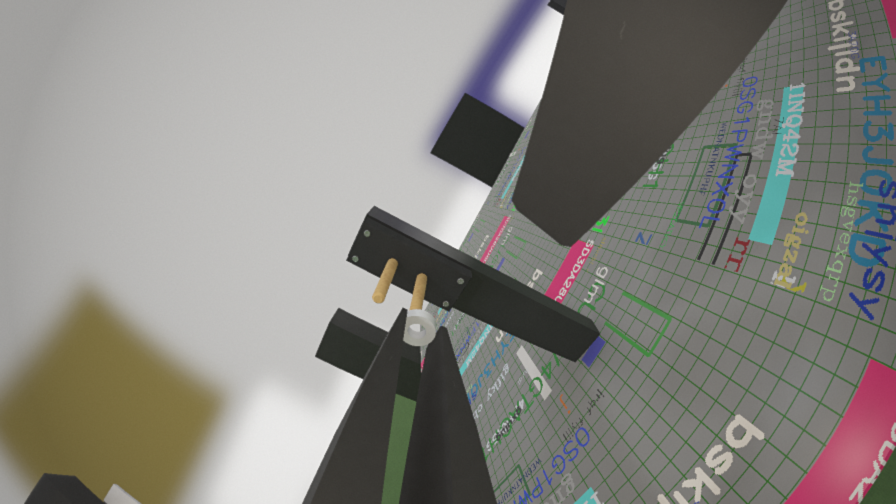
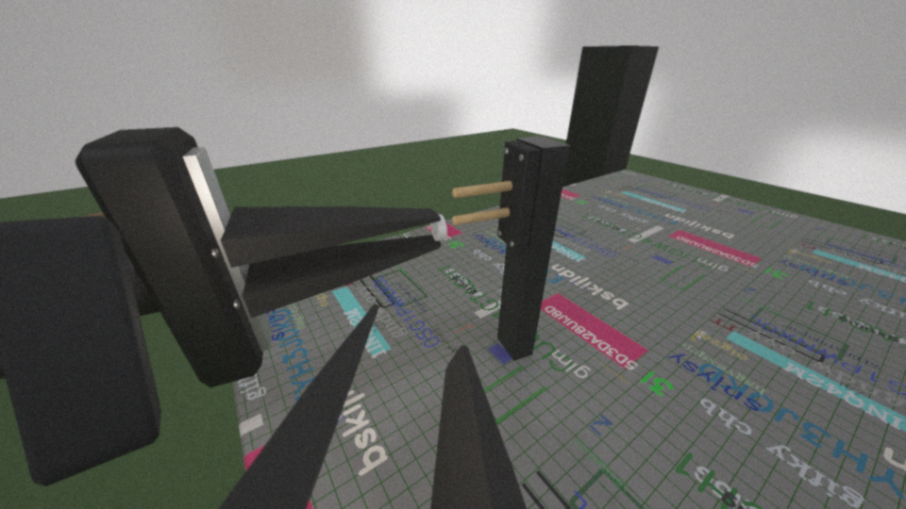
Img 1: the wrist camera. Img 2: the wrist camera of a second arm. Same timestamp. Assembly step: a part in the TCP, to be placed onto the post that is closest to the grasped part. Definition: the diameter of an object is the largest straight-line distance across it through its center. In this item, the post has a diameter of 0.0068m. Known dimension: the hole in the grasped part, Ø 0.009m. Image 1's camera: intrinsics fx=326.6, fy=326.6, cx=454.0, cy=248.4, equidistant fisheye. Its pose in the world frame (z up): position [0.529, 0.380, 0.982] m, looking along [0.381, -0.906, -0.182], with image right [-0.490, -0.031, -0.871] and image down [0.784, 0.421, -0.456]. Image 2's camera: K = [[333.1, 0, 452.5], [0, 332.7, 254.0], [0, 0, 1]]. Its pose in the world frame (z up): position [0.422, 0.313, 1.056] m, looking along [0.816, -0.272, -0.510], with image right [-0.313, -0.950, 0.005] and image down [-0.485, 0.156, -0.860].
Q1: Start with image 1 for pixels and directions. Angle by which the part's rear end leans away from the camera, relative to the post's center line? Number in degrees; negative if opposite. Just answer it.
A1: 0.0

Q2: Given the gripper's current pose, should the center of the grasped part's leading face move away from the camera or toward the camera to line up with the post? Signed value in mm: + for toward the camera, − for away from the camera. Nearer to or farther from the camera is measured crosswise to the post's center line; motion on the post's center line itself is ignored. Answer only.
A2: -2.4

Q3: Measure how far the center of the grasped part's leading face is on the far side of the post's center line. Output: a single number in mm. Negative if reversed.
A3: -2.4
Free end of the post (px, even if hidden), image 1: (414,316)
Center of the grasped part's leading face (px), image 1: (418,324)
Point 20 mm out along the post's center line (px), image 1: (409,340)
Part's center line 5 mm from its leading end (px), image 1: (417,330)
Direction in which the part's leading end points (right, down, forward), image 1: [0.00, -0.37, 0.93]
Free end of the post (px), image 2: (453,221)
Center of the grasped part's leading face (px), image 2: (442,226)
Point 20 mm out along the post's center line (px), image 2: (427,225)
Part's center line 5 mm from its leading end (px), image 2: (436,228)
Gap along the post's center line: 9.4 mm
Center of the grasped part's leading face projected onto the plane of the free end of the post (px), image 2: (454,224)
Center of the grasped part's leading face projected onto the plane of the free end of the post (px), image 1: (419,314)
